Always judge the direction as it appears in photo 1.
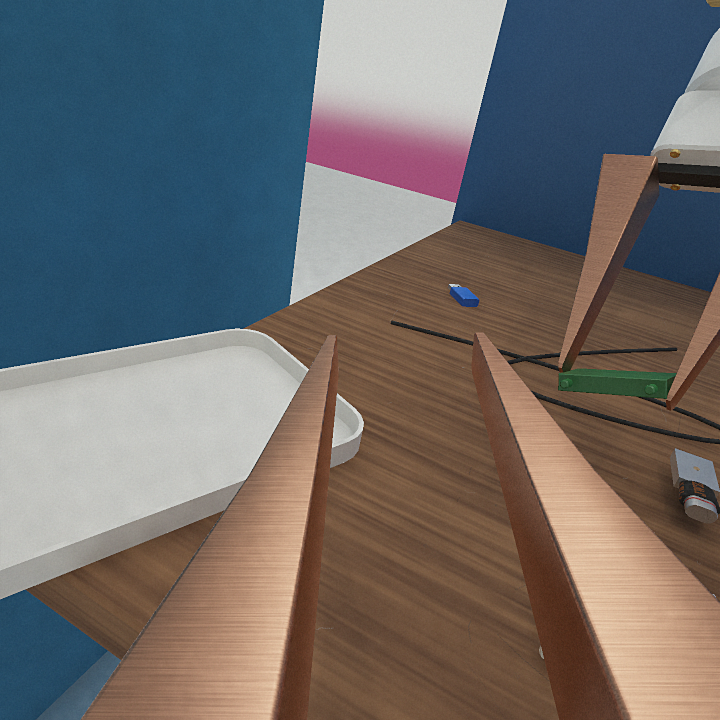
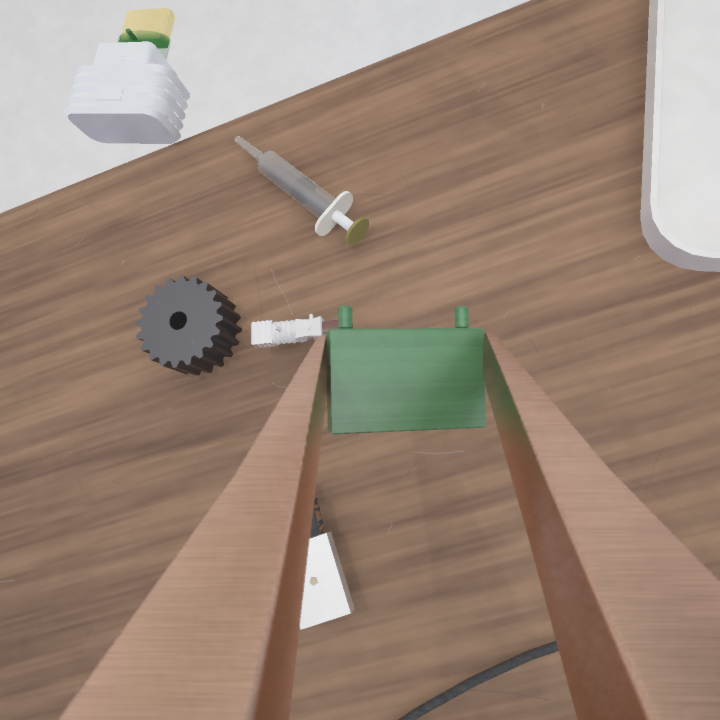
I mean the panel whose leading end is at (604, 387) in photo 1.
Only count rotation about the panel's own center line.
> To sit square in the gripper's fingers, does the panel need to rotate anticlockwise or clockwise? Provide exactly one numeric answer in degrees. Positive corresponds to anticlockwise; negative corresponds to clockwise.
-14
